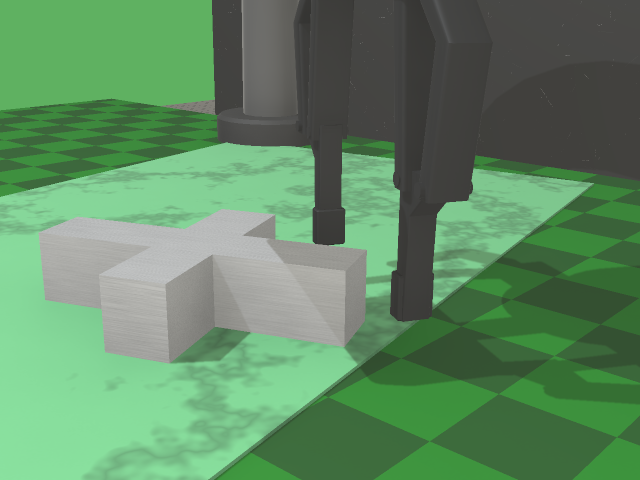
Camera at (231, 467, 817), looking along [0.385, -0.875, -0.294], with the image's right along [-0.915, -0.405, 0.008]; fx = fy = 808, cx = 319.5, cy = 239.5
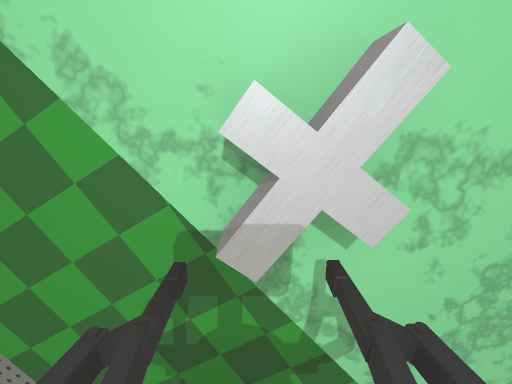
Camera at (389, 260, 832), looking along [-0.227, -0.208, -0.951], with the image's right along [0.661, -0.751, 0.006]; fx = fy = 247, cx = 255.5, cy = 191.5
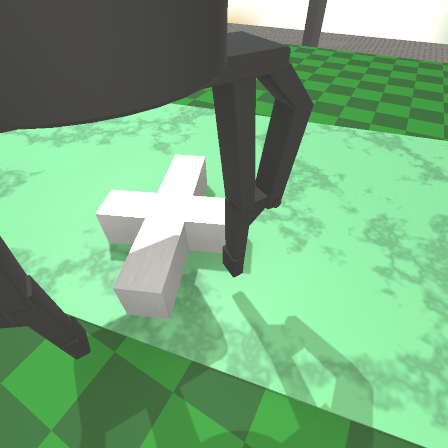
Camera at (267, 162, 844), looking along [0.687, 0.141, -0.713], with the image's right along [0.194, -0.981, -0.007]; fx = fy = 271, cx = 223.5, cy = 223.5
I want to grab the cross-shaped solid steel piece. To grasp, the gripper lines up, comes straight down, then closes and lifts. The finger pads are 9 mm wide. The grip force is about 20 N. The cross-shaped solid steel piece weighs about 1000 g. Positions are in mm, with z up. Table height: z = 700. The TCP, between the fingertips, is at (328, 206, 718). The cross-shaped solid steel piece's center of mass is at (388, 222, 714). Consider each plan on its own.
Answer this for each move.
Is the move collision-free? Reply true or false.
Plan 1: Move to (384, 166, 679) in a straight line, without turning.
false
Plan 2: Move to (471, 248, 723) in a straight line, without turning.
false
